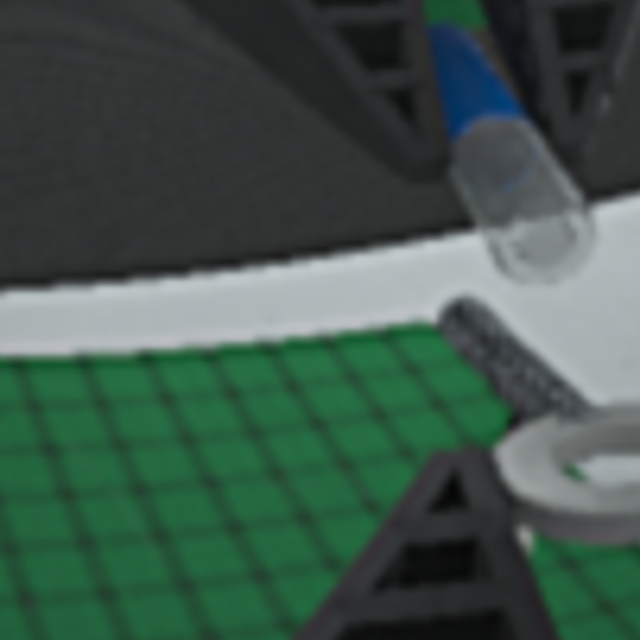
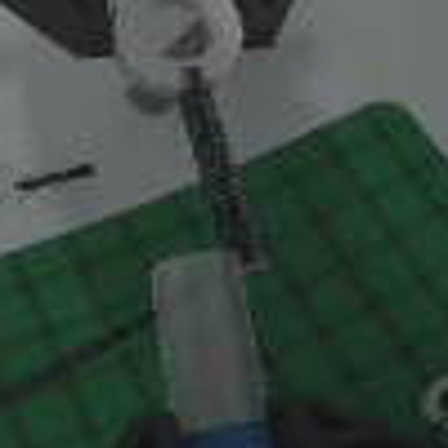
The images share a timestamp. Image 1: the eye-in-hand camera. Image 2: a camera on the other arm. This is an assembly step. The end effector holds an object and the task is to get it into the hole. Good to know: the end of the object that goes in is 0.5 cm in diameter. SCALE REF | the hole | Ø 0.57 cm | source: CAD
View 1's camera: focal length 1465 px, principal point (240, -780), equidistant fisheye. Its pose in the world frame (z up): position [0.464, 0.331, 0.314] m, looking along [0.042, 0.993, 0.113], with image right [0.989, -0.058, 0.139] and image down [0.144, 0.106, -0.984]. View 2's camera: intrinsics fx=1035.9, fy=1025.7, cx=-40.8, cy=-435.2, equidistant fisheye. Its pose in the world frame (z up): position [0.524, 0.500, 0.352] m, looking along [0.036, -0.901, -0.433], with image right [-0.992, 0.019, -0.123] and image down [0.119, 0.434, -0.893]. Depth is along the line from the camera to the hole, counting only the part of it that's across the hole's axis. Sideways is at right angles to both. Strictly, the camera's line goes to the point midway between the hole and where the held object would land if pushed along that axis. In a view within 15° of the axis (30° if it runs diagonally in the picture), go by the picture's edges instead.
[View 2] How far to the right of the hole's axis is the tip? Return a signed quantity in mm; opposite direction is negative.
+5.8

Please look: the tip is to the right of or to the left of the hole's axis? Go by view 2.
right

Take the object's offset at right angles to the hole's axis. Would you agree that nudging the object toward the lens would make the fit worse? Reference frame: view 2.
No

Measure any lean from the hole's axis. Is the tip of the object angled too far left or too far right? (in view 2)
Too far right

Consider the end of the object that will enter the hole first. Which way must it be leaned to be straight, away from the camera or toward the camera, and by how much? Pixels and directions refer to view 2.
Toward the camera, 10°

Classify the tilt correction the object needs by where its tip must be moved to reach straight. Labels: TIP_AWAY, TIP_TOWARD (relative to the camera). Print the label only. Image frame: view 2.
TIP_TOWARD
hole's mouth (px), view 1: (546, 244)
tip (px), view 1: (461, 317)
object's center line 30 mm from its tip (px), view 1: (591, 444)
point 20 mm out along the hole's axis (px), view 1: (609, 349)
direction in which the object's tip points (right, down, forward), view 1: [-0.19, 0.33, 0.92]
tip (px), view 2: (246, 271)
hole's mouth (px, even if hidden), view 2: (194, 264)
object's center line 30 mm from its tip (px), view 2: (185, 63)
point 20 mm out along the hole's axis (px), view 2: (168, 121)
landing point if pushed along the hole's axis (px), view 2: (247, 275)
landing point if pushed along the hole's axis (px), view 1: (459, 314)

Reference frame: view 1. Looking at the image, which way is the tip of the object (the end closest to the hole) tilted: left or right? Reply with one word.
left
